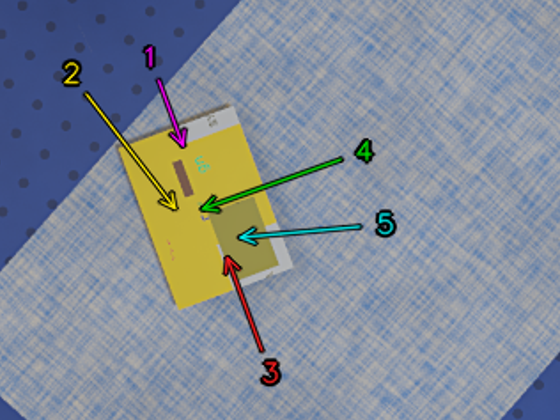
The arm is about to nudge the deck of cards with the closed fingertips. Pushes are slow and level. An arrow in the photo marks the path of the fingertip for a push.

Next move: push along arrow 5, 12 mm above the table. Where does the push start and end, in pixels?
From (359, 226) to (240, 237)

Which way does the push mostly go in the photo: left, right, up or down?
left

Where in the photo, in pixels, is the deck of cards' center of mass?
(206, 207)

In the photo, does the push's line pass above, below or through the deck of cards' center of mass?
Below it

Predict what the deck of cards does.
It slides, and turns clockwise by about 30° (seen from above).
